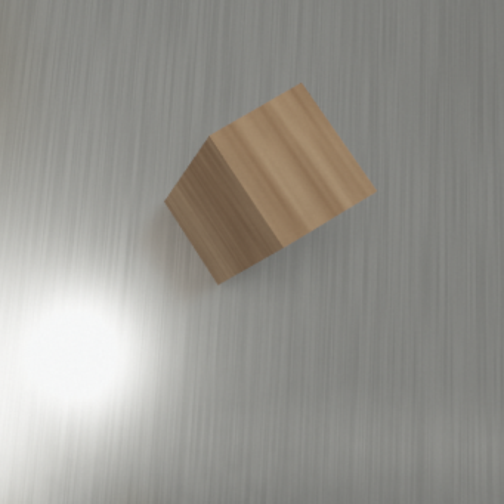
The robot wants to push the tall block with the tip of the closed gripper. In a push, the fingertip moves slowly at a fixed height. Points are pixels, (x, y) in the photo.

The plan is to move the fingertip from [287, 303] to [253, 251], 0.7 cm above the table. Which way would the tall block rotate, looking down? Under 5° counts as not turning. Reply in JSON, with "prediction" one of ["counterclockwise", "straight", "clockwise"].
{"prediction": "straight"}
